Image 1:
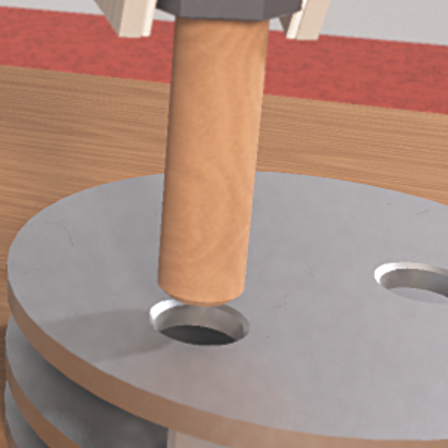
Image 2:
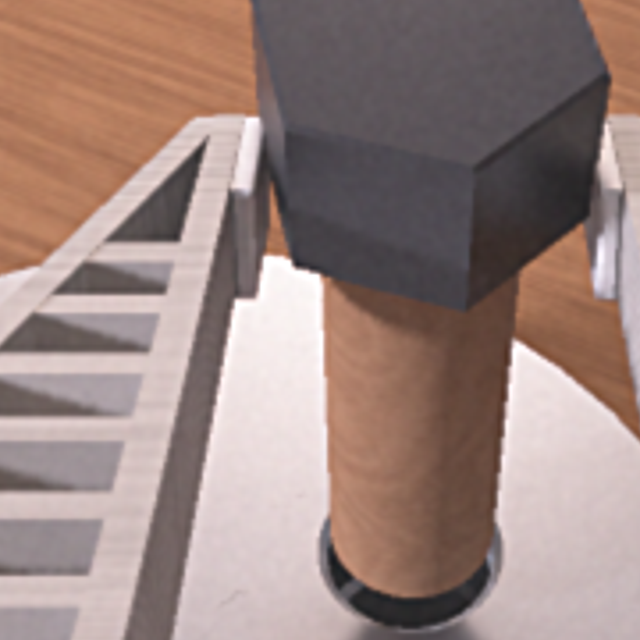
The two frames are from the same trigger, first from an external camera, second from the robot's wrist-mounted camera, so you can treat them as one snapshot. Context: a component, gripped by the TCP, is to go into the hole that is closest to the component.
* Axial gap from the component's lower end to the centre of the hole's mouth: 6.4 mm
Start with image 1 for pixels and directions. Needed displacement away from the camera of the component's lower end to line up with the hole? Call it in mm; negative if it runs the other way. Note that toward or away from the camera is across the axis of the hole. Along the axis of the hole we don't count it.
-1.4
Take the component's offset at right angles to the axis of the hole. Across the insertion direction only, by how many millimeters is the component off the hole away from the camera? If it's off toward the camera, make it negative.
+1.4 mm
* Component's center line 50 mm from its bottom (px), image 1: (217, 70)
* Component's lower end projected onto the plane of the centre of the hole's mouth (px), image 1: (197, 317)
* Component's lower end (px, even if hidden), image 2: (412, 531)
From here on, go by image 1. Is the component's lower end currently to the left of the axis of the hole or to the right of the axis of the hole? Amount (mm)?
Left, 0.5 mm
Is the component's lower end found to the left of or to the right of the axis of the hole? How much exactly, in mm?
Left, 0.5 mm
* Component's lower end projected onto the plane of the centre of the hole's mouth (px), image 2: (411, 560)
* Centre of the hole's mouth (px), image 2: (410, 549)
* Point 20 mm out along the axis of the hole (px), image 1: (206, 238)
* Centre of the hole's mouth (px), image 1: (199, 321)
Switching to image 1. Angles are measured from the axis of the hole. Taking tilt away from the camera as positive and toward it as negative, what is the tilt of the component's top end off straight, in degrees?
+2°
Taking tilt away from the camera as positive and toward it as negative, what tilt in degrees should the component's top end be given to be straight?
-2°
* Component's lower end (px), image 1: (199, 292)
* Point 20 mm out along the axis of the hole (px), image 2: (413, 452)
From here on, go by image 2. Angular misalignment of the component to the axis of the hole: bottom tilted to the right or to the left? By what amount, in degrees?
0°
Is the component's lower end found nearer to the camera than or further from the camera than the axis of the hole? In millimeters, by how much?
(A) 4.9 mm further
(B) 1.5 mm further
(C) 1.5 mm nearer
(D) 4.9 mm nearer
C
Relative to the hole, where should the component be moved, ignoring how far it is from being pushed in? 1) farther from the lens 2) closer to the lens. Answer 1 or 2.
1
